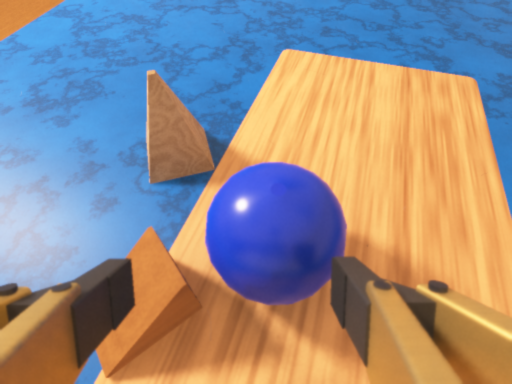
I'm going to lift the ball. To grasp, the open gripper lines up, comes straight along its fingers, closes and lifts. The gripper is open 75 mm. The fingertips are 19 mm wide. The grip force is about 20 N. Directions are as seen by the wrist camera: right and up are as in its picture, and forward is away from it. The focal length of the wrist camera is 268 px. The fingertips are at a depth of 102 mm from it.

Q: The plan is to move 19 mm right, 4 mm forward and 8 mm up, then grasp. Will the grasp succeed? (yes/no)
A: no

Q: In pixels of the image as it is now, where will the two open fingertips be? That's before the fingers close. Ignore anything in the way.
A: (186, 258) and (376, 257)

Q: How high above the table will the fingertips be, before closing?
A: 61 mm

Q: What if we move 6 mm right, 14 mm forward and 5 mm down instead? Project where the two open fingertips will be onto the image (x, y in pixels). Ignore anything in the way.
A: (162, 283) and (335, 282)

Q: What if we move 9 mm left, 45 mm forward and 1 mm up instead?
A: (154, 253) and (291, 252)

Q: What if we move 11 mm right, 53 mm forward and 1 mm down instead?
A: (194, 253) and (324, 252)

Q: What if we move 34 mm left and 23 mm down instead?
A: (44, 343) and (241, 342)
